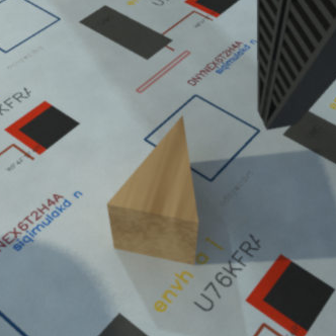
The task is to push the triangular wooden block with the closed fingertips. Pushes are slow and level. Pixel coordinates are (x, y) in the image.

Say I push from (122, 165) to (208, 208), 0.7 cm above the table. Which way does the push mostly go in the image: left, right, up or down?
right

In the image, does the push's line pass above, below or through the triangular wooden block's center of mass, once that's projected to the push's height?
Above it

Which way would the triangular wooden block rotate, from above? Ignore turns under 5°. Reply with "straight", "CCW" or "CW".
CW
